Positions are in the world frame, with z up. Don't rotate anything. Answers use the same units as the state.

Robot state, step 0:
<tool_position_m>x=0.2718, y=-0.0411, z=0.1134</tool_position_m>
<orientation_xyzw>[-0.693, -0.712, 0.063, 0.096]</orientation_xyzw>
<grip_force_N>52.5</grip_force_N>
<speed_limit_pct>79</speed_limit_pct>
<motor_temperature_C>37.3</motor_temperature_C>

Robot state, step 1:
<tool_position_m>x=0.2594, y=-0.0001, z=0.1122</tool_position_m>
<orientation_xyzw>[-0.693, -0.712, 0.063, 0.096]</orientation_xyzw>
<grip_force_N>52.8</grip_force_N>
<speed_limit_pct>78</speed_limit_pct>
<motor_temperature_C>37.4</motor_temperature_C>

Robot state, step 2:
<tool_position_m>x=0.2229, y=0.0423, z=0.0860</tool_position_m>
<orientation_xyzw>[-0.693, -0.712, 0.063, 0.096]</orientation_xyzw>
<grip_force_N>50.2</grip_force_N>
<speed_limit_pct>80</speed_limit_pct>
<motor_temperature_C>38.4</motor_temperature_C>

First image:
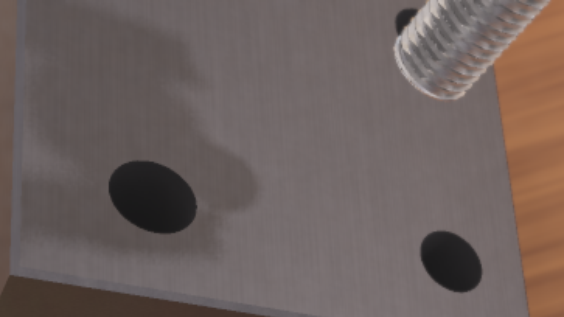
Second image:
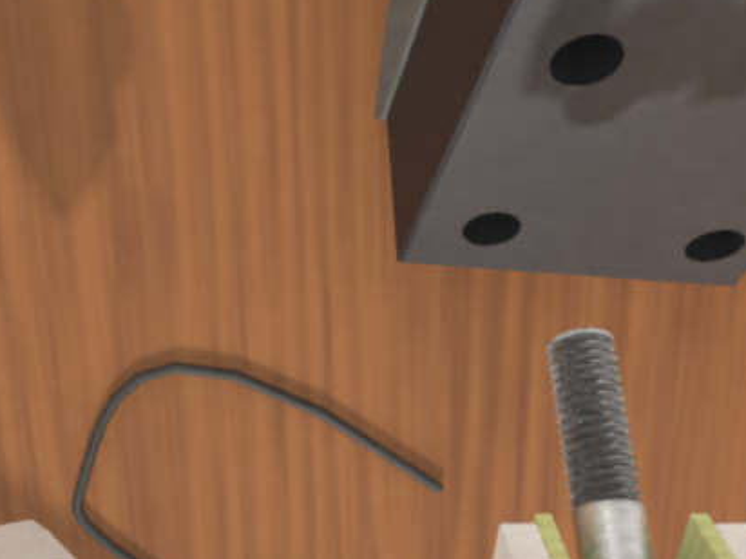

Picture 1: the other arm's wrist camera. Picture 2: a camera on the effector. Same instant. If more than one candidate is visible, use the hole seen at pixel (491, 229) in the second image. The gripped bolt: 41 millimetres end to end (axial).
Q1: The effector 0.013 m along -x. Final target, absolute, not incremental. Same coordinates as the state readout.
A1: x=0.2099, y=0.0423, z=0.0860
